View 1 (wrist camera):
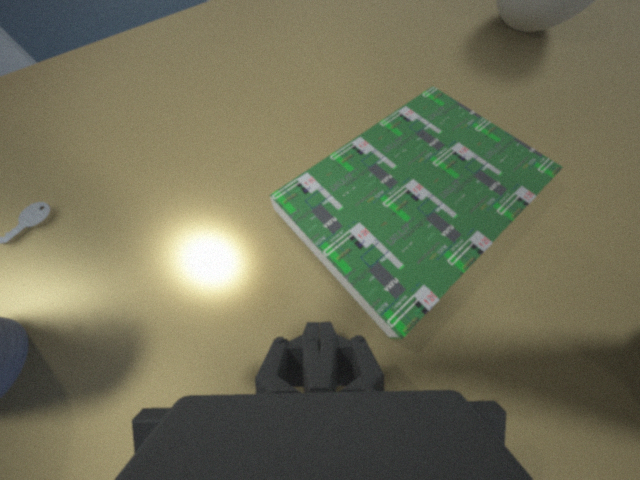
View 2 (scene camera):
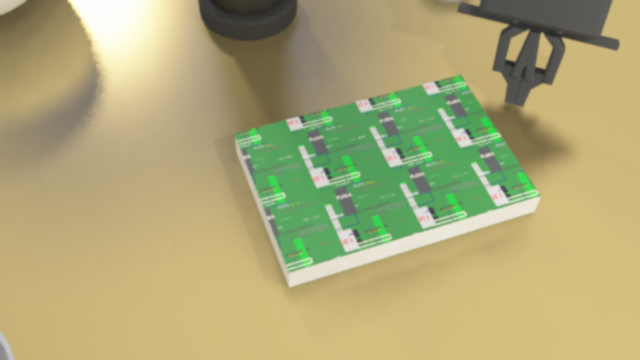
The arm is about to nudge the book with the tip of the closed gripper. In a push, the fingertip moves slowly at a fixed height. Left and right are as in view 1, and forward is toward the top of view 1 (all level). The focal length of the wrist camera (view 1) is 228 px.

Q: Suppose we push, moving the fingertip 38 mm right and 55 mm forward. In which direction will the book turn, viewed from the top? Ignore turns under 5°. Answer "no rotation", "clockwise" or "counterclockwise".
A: no rotation

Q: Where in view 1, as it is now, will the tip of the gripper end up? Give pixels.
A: (371, 254)

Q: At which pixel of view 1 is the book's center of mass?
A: (415, 189)
